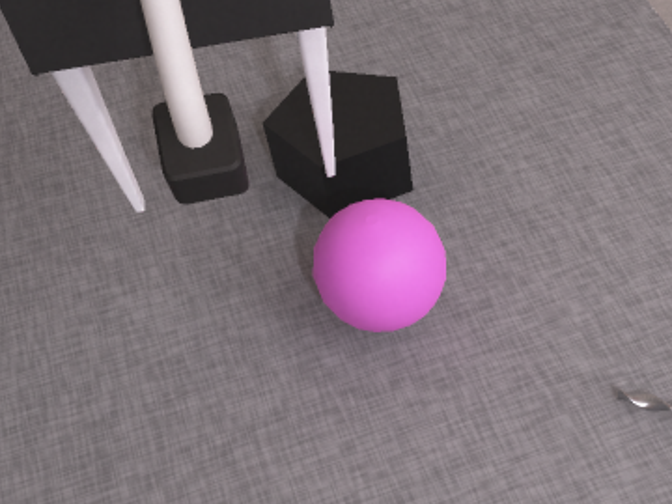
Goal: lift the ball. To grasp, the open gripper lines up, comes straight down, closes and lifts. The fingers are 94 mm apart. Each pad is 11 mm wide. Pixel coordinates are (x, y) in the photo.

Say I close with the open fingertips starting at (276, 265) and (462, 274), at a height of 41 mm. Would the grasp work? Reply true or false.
true
